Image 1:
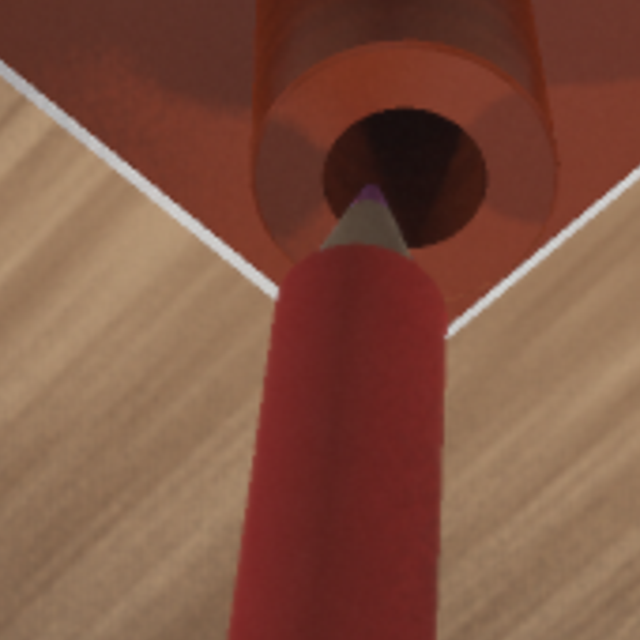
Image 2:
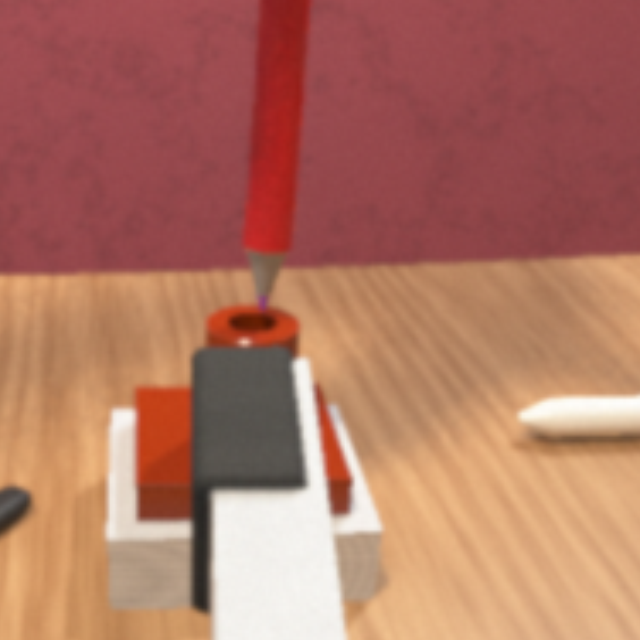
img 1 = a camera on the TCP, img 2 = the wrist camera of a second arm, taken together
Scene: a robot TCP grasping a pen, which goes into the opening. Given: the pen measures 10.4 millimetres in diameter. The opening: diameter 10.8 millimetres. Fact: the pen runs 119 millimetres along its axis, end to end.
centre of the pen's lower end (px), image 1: (371, 191)
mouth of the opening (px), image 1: (404, 179)
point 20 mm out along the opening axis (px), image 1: (417, 361)
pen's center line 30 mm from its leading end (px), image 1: (345, 489)
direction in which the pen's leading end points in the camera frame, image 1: [0.14, -0.38, 0.92]
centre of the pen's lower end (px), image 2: (262, 309)
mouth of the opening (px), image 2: (253, 322)
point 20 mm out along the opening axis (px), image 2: (255, 233)
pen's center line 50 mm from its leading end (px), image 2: (280, 74)
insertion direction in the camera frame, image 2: [0.00, 0.96, 0.29]
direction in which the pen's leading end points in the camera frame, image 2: [-0.05, 0.97, 0.24]
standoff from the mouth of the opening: 2.5 mm
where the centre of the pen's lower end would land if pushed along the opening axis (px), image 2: (262, 320)
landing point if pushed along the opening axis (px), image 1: (370, 170)
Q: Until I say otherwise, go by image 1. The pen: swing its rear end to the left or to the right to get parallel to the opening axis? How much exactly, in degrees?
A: right, 4.1°
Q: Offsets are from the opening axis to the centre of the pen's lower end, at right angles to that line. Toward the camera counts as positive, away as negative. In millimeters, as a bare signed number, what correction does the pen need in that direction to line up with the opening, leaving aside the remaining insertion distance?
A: -0.8
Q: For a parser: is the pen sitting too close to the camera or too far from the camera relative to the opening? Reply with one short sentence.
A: It is too close to the camera.
